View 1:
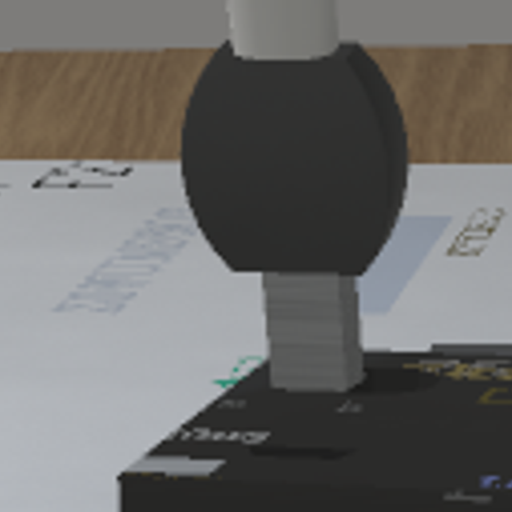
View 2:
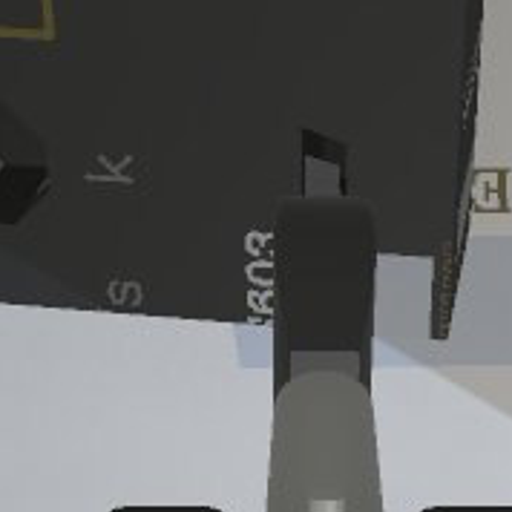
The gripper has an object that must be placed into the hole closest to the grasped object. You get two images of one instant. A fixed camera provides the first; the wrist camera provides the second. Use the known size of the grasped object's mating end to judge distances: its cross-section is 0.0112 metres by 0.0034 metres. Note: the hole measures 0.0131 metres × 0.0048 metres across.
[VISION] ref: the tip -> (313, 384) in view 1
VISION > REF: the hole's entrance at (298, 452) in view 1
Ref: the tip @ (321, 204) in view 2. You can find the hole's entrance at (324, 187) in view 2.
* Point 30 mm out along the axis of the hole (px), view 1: (292, 196)
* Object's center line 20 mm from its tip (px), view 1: (300, 220)
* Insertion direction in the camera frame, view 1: [0.01, 0.97, 0.23]
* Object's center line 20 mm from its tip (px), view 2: (322, 305)
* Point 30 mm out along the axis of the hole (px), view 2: (272, 331)
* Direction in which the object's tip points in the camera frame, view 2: [0.00, -0.60, 0.80]
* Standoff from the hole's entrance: 8.4 mm
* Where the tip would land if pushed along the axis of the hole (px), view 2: (334, 168)
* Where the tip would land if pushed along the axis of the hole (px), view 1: (314, 455)

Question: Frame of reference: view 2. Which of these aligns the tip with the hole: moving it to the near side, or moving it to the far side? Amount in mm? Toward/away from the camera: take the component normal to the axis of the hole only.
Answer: Far side, 2.4 mm

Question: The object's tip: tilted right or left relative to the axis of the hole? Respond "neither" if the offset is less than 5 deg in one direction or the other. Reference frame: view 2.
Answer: Left

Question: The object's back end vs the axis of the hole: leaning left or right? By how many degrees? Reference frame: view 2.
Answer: Right, 9.0 deg

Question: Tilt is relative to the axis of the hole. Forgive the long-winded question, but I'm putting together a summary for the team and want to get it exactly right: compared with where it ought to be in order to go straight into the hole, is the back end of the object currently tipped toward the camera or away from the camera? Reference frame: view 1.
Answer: Toward

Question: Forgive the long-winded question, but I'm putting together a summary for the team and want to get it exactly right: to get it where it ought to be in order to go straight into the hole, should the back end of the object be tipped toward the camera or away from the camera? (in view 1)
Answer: Away
